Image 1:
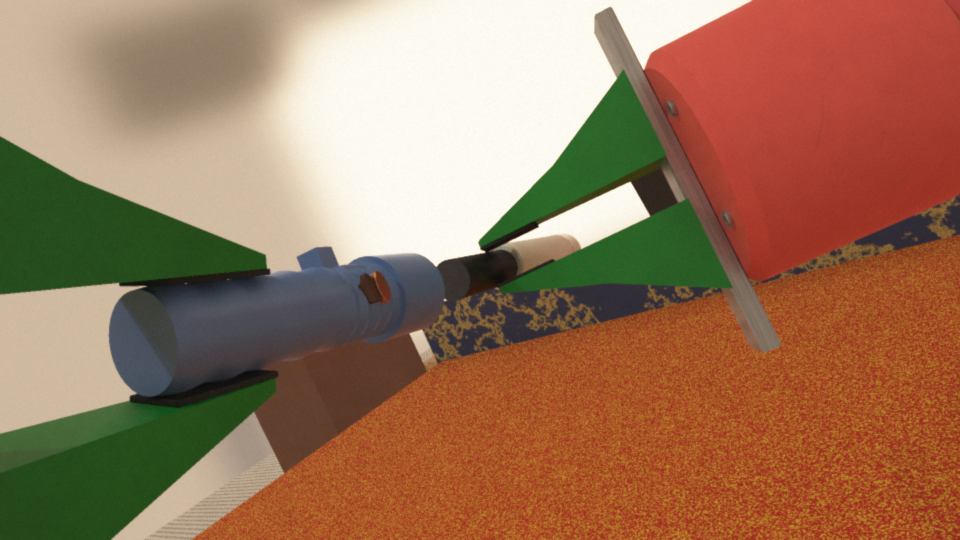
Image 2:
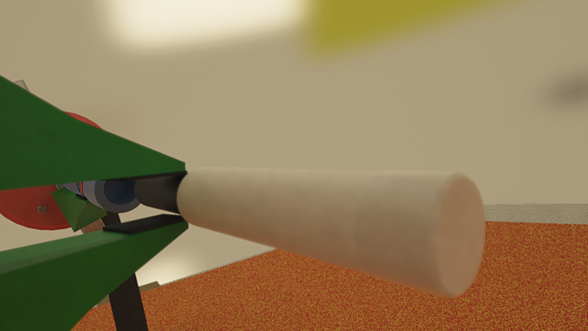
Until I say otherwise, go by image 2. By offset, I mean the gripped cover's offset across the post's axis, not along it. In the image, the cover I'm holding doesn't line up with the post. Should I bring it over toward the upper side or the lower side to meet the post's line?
upper
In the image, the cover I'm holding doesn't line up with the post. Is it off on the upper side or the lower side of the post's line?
lower
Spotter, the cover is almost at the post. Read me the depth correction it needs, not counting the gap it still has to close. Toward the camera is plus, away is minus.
-1.9 mm
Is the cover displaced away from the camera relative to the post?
No
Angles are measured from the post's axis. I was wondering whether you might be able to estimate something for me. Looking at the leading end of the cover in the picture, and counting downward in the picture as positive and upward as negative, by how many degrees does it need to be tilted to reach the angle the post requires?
-1.9°
